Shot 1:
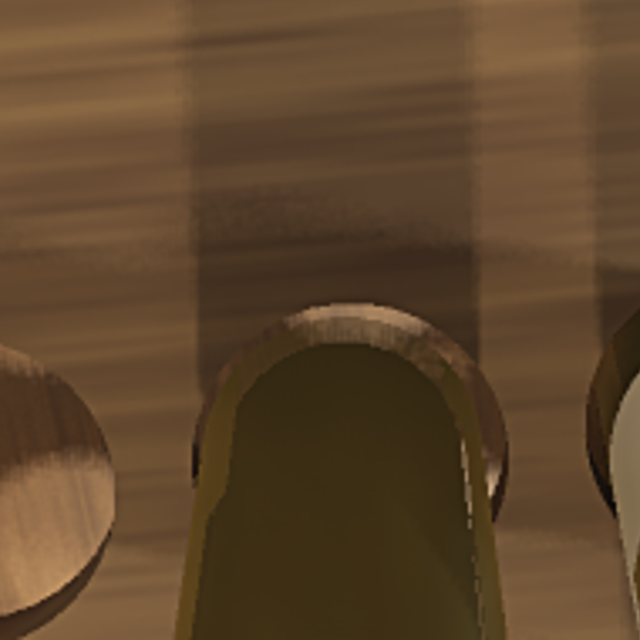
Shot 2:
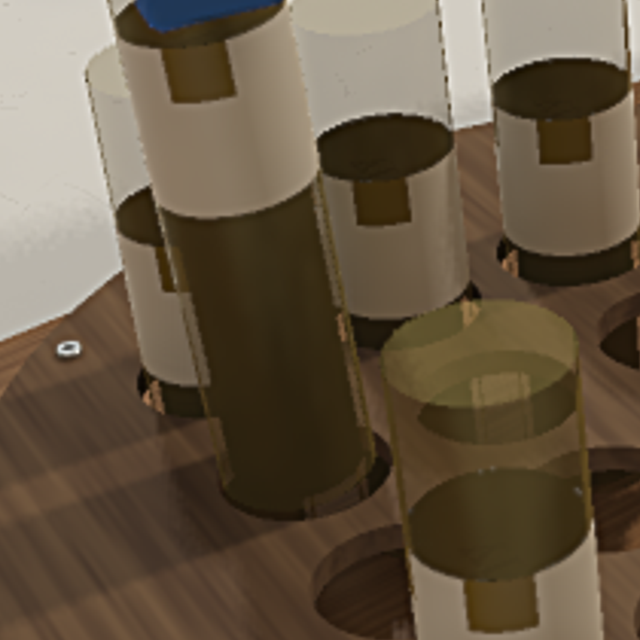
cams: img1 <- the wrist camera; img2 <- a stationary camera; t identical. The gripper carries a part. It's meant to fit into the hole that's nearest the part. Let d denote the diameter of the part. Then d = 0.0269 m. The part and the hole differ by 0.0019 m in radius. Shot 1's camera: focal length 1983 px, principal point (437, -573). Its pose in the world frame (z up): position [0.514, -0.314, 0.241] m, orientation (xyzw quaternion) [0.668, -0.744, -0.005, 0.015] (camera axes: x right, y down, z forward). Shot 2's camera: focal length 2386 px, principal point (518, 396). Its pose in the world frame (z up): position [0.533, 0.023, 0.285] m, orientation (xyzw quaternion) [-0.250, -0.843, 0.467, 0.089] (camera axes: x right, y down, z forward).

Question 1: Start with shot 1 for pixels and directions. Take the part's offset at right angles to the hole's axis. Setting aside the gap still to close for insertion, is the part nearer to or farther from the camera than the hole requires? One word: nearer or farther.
nearer
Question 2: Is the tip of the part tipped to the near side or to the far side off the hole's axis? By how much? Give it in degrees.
Far side, 2 deg
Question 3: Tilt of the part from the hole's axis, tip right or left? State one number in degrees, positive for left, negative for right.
1
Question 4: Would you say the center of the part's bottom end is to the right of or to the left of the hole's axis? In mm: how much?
Left, 1 mm
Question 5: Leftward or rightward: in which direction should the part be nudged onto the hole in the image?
Rightward
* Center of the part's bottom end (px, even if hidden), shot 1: (342, 452)
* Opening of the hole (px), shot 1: (350, 460)
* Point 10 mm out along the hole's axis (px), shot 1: (347, 520)
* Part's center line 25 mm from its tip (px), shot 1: (340, 604)
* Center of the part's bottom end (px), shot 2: (299, 469)
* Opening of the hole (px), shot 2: (305, 468)
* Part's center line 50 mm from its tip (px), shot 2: (244, 216)
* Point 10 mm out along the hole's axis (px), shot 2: (297, 420)
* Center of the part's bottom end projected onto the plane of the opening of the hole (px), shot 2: (300, 472)
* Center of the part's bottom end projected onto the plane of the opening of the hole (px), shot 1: (342, 448)
